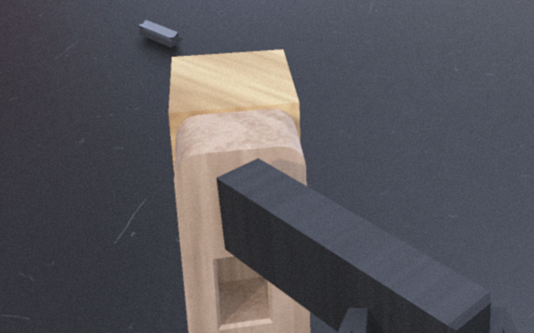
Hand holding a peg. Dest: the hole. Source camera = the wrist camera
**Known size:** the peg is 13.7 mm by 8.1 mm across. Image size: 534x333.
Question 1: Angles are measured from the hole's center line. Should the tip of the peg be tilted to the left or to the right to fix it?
The tip should be tilted to the right.

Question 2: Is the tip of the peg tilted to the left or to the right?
The tip is tilted to the left.

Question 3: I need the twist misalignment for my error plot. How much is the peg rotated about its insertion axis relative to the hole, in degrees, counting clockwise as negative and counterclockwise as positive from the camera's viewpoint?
3°

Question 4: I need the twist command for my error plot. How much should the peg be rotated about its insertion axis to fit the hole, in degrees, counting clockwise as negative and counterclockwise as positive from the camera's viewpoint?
-3°

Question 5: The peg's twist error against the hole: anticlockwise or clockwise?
The twist error is anticlockwise.

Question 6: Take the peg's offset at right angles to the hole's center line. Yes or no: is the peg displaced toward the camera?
Yes
